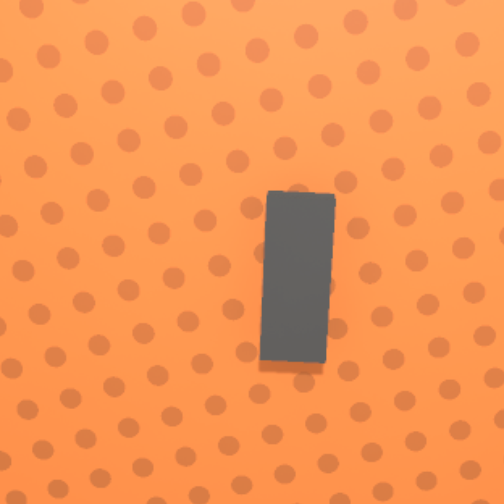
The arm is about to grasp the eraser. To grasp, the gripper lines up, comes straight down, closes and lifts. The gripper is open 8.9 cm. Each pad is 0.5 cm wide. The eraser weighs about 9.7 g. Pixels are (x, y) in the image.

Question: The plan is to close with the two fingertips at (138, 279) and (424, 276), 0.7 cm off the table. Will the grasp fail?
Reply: No
